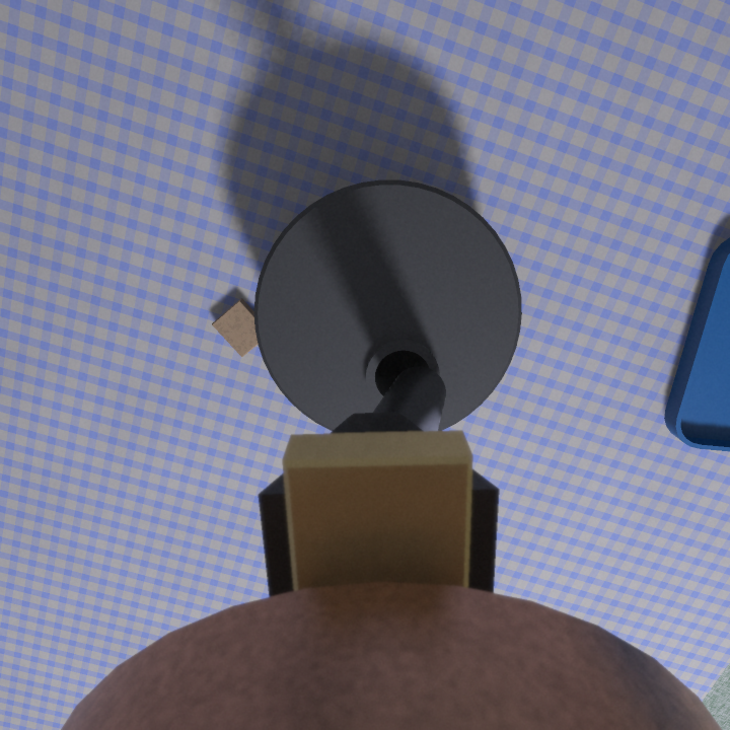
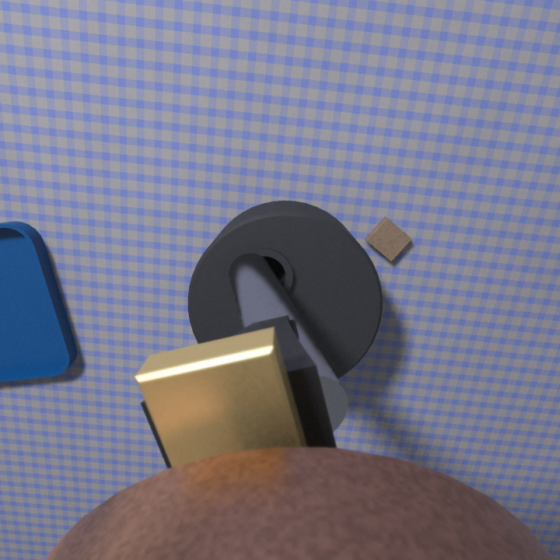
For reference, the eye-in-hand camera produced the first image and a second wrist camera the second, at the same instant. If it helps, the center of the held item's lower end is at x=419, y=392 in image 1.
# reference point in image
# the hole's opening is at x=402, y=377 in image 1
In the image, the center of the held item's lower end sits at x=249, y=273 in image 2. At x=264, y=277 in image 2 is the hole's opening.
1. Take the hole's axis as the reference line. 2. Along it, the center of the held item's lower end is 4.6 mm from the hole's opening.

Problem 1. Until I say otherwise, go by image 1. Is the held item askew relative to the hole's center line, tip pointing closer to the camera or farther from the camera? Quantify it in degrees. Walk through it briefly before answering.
Tip at x=419, y=392
30 mm back along its center line: x=409, y=413
If it were straight, that would be at x=426, y=421
The difference has a component of 10.7 px closer to the camera
At about 2.52 px/mm, that's 10.7 / 2.52 = 4.2 mm
Its tail end leans asin(4.2 / 30) = 8° that way, so its tip points farther from the camera
=> farther, 8 deg

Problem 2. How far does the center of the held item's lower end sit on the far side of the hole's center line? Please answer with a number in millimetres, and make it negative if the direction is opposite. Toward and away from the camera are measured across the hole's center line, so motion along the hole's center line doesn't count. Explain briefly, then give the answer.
Image 1: tip at x=419, y=392, hole at x=402, y=377
Image 2: tip at x=249, y=273, hole at x=264, y=277
Let g be the gap along the axis, d the offset away from image 1's camera, and s the offset to the right in image 1
s ≈ 5.3 mm
In image 1 it looks 7.5 mm out along the axis: 0.33 g + 0.94 d - 0.03 s = 7.5
In image 2 it looks -0.8 mm out along the axis: 0.3 g - 0.78 d + 0.55 s = -0.8
Solving: g = 4.6 mm, d = 6.5 mm
=> 6.5

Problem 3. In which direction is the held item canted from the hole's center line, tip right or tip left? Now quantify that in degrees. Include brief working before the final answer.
Tip at x=419, y=392
30 mm back along its center line: x=409, y=413
If it were straight, that would be at x=426, y=421
The difference has a component of 14.7 px left
At about 2.75 px/mm, that's 14.7 / 2.75 = 5.3 mm
Its tail end leans asin(5.3 / 30) = 10° that way, so its tip points right
=> right, 10 deg
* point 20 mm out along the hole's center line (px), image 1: x=405, y=394
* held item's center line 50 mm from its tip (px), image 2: x=266, y=312
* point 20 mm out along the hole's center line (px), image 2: x=262, y=289
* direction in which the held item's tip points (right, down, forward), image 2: [-0.21, -0.35, 0.91]
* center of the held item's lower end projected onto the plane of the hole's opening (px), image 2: x=250, y=270
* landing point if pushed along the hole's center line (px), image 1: x=418, y=388
